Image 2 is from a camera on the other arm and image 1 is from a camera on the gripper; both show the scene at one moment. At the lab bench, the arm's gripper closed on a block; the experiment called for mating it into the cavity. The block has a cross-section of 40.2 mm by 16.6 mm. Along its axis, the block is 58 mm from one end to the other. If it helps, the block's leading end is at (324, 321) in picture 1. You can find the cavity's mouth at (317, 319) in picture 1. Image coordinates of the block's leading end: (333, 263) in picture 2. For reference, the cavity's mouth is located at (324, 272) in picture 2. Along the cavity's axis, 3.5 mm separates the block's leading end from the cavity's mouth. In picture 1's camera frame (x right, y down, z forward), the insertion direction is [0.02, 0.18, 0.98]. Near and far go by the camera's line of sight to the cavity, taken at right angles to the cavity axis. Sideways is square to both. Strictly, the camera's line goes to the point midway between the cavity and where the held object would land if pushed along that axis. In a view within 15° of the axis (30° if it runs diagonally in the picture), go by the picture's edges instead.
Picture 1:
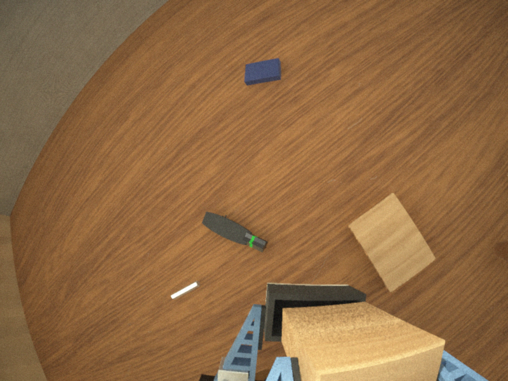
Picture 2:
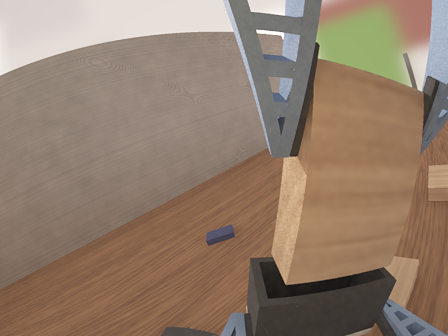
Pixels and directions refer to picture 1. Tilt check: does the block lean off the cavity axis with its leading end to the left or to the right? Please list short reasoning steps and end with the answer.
Leading end at (324, 321)
50 mm back along its center line: (373, 371)
If it were straight, that would be at (365, 372)
The difference has a component of 8.1 px to the right
At about 3.16 px/mm, that's 8.1 / 3.16 = 2.6 mm
Its rear end leans asin(2.6 / 50) = 3° that way, so its leading end points to the left
So: Left

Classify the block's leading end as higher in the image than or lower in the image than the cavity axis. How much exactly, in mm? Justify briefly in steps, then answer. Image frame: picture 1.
Leading end at (324, 321), cavity at (317, 319)
Gap along the axis ≈ 3.5 mm
Pushed straight in, it lands at (322, 319)
Its miss has a component of 0.8 px toward the bottom of the picture
Scale that way ≈ 1.9 px/mm
Offset = 0.8 / 1.9 = 0.4 mm
So: Lower, 0.4 mm

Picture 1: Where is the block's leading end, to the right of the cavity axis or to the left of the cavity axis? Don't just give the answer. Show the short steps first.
Leading end at (324, 321), cavity at (317, 319)
Gap along the axis ≈ 3.5 mm
Pushed straight in, it lands at (322, 319)
Its miss has a component of 5.4 px to the right
Scale that way ≈ 2.03 px/mm
Offset = 5.4 / 2.03 = 2.7 mm
So: Right

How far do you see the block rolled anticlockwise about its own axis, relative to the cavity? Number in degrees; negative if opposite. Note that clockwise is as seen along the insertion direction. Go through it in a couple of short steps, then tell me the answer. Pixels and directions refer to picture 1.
Across its leading end, its midline runs from (283, 324) to (361, 317)
Matched to the cavity, that would run from (283, 322) to (361, 319)
So it's rolled about 3° anticlockwise
So: +3

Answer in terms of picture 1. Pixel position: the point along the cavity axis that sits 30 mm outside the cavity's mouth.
(335, 343)

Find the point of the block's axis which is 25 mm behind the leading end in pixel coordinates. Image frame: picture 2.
(351, 192)

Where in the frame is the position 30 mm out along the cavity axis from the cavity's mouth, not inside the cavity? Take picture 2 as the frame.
(340, 187)

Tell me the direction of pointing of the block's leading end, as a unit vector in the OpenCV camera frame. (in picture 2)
[-0.05, 0.98, 0.20]

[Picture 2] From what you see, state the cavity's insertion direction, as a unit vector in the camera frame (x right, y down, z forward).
[0.00, 0.98, 0.20]

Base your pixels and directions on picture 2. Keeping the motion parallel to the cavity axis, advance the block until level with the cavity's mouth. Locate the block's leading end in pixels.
(331, 271)

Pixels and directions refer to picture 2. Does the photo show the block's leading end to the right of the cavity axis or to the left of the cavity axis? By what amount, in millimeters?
Right, 2.4 mm
